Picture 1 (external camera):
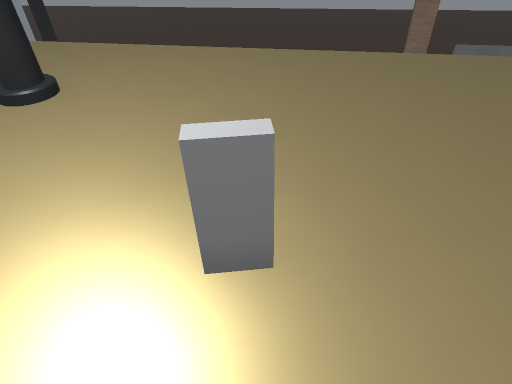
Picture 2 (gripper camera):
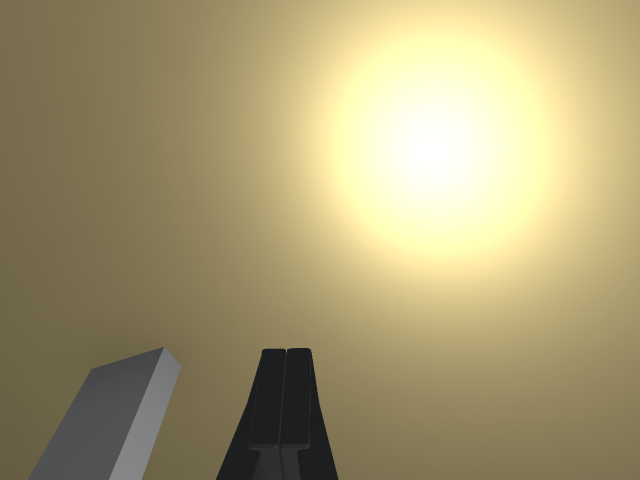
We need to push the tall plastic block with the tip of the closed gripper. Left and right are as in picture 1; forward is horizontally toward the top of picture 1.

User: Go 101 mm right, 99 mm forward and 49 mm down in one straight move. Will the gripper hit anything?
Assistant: Yes
